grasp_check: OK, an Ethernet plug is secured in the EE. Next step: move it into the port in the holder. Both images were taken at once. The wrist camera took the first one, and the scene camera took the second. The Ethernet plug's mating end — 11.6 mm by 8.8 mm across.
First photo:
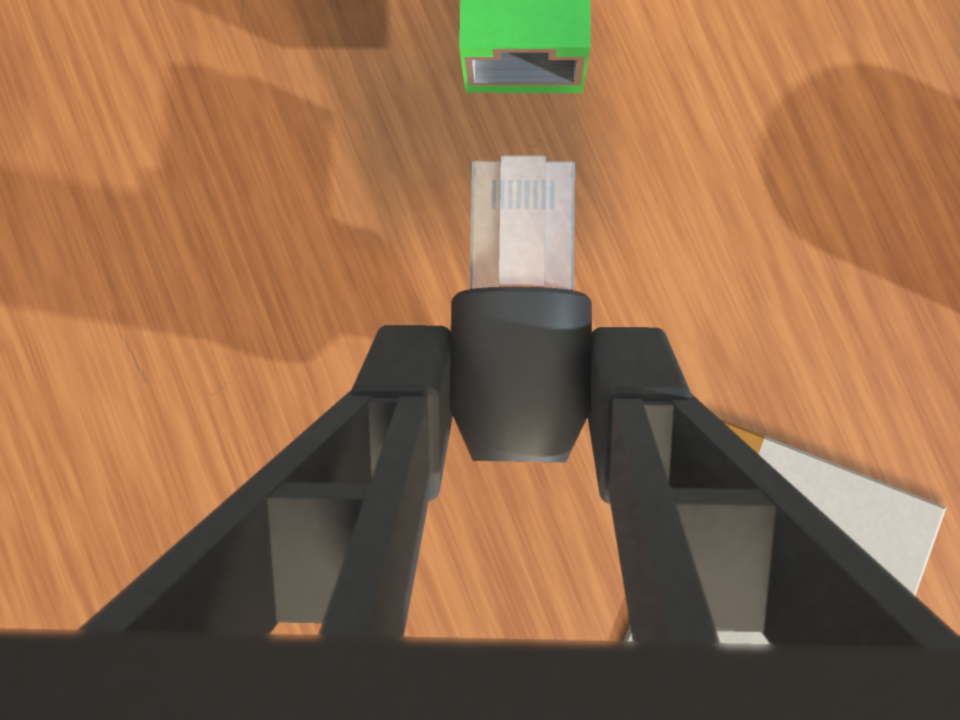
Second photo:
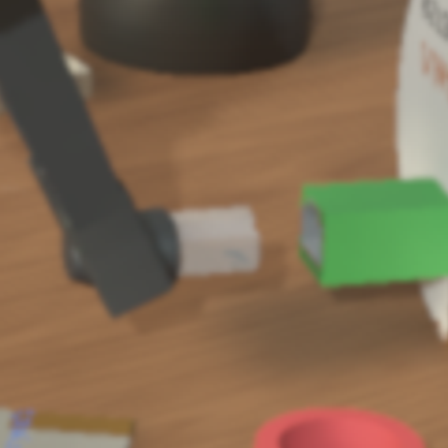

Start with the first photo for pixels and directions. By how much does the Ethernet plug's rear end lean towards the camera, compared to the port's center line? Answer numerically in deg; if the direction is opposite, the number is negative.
0

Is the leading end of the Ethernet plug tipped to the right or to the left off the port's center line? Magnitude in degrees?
0°

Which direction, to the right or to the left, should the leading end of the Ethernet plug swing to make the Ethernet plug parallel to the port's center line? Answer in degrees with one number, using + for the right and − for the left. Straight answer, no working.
0

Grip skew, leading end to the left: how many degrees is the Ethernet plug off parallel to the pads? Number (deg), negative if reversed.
0
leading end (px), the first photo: (523, 168)
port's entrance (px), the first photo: (524, 71)
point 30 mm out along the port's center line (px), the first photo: (521, 324)
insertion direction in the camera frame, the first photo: [0.02, -0.99, 0.11]
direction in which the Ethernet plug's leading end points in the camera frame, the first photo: [0.02, -0.99, 0.10]
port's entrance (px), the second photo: (311, 235)
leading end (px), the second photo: (250, 240)
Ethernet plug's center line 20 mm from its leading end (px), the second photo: (143, 248)
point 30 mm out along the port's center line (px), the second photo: (152, 246)
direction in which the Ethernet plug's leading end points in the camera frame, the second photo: [0.96, -0.10, 0.26]
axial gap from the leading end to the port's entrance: 11.6 mm
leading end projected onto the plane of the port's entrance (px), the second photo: (311, 235)
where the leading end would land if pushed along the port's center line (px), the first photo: (524, 71)
